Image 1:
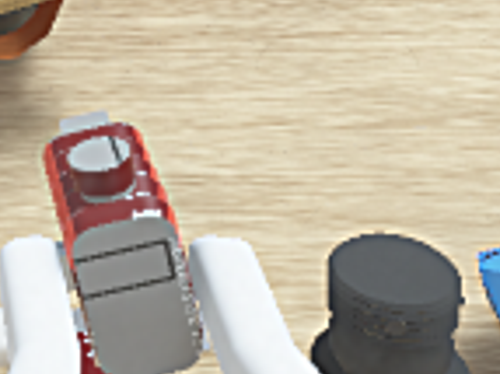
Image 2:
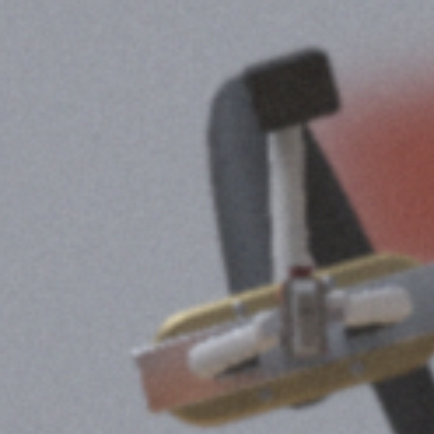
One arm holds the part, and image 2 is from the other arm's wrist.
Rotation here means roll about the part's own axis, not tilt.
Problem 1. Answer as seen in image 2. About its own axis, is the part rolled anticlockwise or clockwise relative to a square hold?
clockwise

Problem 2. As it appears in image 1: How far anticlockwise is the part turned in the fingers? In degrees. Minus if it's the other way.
15

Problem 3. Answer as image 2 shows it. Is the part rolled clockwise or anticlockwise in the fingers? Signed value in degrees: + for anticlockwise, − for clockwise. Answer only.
-15
